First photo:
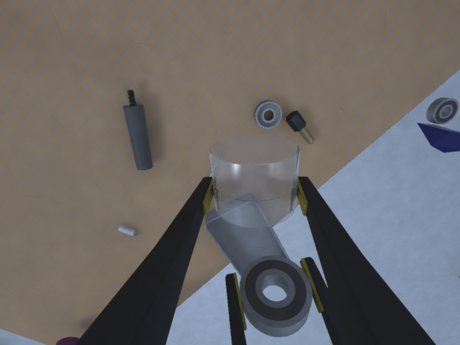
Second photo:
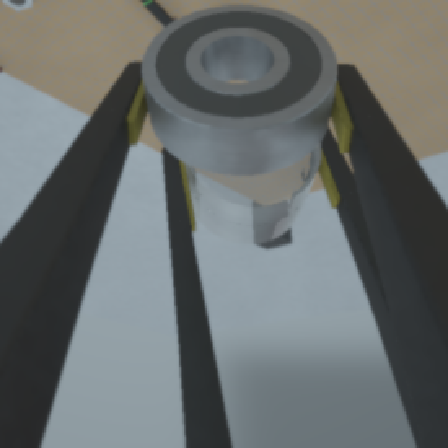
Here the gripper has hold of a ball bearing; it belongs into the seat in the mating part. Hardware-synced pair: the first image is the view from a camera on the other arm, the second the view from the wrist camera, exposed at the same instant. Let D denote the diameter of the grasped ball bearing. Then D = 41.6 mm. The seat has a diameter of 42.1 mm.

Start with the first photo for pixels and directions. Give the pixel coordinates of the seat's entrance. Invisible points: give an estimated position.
(254, 202)

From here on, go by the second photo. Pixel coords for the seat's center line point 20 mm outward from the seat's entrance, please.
(257, 107)

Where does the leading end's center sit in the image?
(237, 103)

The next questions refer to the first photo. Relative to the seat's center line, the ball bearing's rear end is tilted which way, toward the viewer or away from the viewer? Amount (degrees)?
12° away

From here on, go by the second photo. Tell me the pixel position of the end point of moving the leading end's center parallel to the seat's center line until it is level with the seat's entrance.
(227, 191)

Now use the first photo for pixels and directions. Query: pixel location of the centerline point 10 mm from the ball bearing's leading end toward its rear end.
(274, 295)

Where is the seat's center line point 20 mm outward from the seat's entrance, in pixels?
(254, 230)

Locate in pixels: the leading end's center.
(274, 287)

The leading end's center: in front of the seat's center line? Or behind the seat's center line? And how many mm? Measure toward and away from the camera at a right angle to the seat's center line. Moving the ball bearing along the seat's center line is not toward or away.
15 mm in front

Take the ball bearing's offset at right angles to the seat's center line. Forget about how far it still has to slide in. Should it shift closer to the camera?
No

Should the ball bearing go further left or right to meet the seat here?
left

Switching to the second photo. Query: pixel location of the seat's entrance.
(251, 141)

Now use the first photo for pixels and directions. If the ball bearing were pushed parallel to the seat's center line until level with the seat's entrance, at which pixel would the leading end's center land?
(277, 219)

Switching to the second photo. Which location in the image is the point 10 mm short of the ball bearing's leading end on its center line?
(237, 70)
